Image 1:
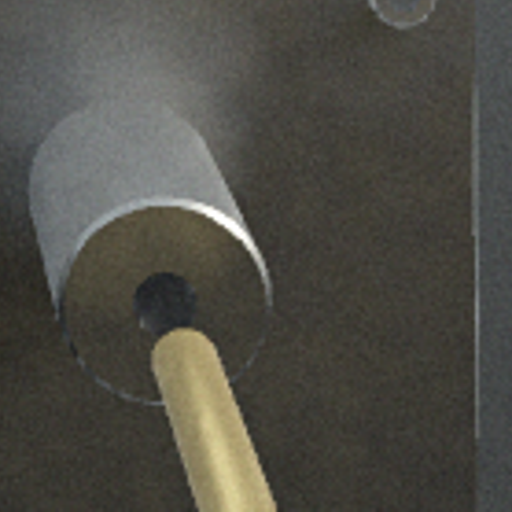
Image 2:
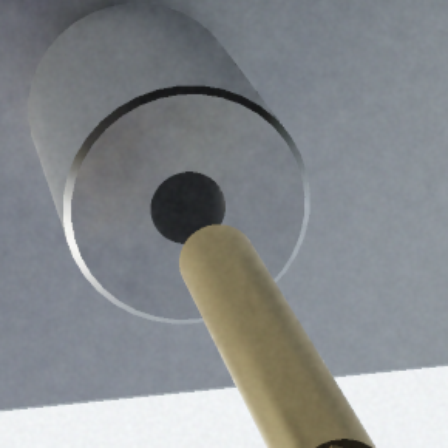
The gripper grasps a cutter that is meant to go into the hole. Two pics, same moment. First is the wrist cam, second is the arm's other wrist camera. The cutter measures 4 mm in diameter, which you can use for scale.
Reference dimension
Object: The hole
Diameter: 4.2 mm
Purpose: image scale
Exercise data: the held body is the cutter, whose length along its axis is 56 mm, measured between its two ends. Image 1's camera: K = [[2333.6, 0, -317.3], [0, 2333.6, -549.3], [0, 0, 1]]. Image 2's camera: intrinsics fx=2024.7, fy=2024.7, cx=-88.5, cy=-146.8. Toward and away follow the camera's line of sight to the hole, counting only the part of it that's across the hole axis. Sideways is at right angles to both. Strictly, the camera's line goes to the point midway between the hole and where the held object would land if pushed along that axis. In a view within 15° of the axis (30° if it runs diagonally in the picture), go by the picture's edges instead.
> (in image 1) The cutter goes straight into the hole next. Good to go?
Yes. It's lined up and straight, so push it straight in.
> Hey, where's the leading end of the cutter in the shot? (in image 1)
[183, 357]
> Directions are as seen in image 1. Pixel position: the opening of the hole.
[165, 304]
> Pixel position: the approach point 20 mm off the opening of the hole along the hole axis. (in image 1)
[220, 455]
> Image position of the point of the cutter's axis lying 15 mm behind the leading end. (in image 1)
[226, 480]
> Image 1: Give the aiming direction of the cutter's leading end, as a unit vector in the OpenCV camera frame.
[0.06, -0.06, 1.00]
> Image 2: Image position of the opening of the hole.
[188, 208]
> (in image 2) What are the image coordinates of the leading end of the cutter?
[215, 258]
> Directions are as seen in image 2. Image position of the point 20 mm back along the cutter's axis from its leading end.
[310, 430]
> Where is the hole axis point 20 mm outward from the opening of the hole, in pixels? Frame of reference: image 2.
[266, 356]
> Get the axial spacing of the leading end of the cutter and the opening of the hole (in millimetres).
8 mm
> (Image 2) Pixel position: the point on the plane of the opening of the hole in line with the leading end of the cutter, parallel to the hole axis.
[189, 207]
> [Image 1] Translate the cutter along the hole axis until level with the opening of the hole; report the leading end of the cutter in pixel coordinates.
[164, 304]
